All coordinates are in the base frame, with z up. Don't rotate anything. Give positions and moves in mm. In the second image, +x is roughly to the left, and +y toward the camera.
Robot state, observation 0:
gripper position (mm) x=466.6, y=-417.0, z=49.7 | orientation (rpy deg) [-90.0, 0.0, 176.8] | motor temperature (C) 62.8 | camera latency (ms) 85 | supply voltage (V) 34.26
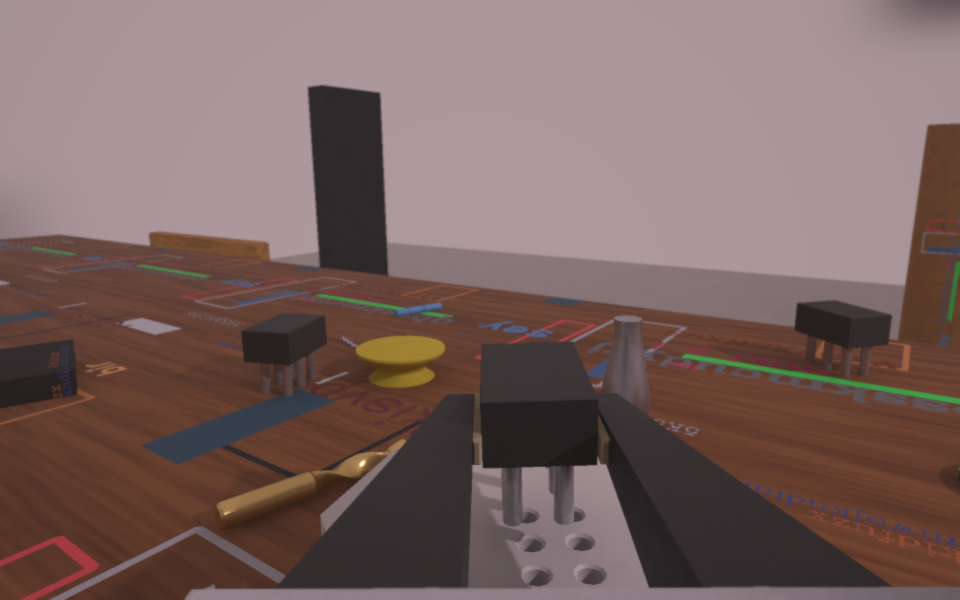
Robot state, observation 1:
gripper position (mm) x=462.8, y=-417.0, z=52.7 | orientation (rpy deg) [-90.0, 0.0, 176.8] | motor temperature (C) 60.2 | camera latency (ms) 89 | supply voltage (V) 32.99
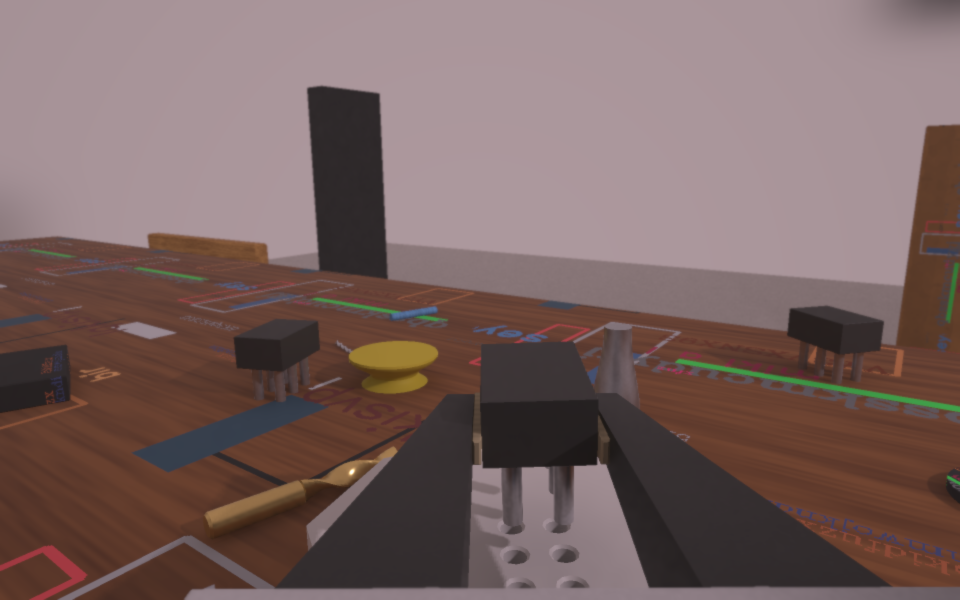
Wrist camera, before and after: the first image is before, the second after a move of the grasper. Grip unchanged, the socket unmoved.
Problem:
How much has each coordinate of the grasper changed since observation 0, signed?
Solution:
x=-3.8, y=0.0, z=3.0

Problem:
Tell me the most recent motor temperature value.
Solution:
60.2 C

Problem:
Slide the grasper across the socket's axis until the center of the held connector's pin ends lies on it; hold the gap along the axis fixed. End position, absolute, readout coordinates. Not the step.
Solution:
x=462.7, y=-407.6, z=52.7

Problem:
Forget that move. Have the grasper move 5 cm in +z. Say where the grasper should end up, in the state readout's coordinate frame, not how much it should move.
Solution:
x=462.8, y=-417.0, z=102.7
